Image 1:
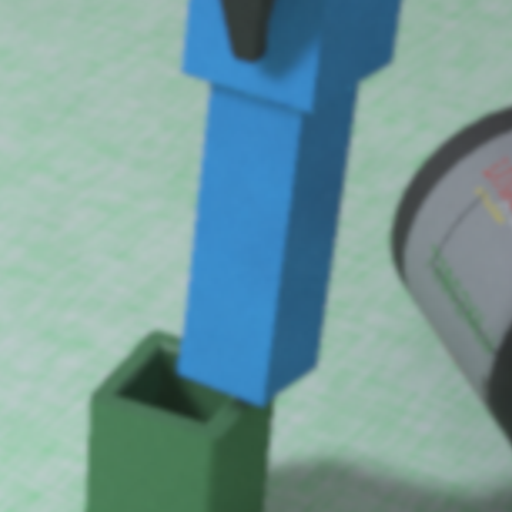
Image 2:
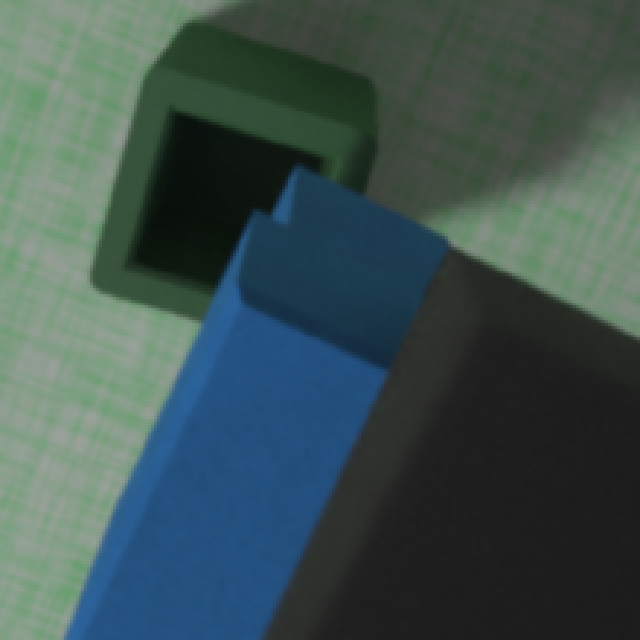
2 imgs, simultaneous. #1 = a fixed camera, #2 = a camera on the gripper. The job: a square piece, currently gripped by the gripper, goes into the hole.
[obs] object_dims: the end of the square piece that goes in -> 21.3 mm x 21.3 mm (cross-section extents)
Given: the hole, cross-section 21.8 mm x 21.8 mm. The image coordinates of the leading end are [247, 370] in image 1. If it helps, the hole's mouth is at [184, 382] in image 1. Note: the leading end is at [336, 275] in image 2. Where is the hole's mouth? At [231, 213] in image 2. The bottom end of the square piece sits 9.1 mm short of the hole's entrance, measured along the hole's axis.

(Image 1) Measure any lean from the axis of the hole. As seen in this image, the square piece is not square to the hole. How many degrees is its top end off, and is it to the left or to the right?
2 degrees, to the right
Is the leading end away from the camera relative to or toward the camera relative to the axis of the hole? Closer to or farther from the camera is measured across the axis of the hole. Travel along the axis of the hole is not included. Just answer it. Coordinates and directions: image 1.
toward
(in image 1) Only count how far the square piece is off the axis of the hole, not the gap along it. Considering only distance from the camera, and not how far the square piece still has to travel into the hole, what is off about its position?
It is too close to the camera
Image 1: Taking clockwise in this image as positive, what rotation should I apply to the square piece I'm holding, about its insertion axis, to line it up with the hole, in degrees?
-8°
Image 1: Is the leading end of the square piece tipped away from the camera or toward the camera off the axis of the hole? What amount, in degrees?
5 deg toward
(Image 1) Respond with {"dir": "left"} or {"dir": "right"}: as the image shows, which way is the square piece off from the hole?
{"dir": "right"}
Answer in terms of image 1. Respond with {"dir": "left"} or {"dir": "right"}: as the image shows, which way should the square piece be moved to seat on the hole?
{"dir": "left"}
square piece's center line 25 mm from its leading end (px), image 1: [261, 266]
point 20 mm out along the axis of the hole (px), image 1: [190, 306]
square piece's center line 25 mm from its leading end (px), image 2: [337, 320]
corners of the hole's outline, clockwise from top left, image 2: [174, 111], [334, 161], [286, 312], [131, 264]
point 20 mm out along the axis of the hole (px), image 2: [219, 256]
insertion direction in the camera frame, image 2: [0.00, -0.33, 0.94]
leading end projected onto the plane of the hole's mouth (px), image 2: [337, 255]
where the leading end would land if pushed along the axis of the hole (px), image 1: [244, 404]
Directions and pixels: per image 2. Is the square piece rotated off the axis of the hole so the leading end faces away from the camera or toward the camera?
away
